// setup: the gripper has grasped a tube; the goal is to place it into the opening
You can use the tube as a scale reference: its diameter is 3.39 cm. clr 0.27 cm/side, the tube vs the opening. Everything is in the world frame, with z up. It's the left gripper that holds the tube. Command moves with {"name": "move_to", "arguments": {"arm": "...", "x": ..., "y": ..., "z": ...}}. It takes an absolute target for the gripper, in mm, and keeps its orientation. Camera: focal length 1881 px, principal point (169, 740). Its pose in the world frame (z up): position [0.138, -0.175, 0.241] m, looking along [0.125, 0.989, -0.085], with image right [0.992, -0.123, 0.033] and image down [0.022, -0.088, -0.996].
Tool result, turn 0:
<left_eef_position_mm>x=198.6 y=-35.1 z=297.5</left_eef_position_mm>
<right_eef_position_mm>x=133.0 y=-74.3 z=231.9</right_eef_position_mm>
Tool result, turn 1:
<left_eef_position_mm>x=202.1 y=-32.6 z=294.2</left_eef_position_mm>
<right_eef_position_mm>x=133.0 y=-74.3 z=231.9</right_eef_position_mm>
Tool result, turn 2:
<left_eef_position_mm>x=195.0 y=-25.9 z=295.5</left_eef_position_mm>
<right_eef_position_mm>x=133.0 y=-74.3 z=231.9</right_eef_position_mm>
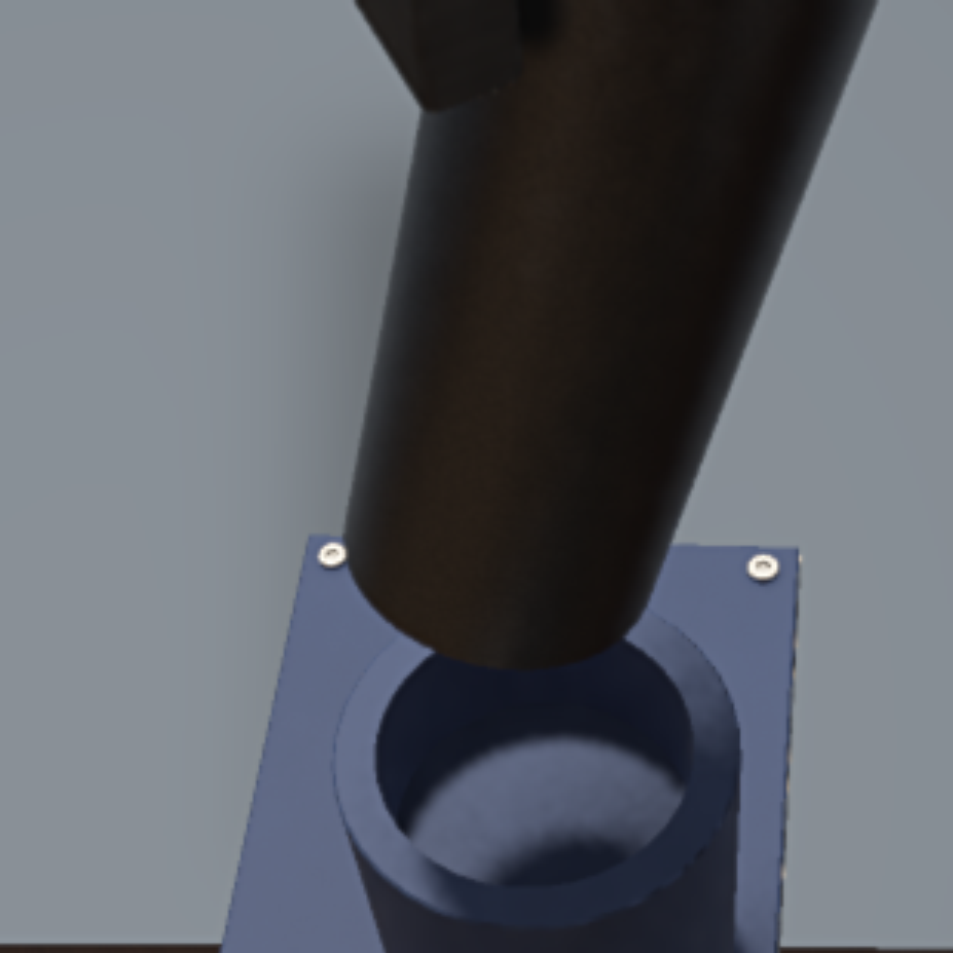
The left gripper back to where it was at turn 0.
{"name": "move_to", "arguments": {"arm": "left", "x": 198.6, "y": -35.1, "z": 297.5}}

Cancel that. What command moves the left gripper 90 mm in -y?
{"name": "move_to", "arguments": {"arm": "left", "x": 195.0, "y": -115.9, "z": 295.5}}
